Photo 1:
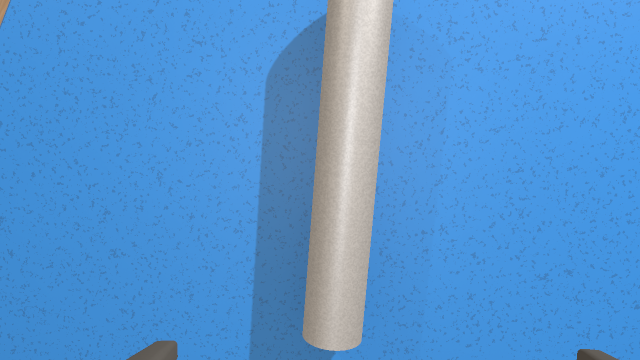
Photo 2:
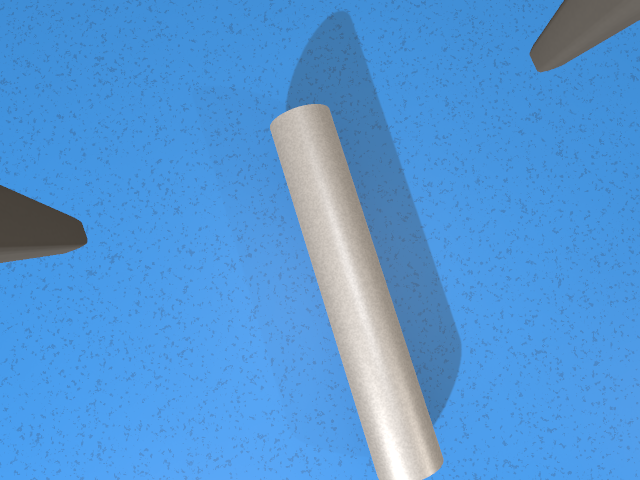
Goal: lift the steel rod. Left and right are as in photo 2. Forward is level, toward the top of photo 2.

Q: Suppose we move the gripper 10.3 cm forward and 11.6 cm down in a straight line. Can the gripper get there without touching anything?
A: Yes
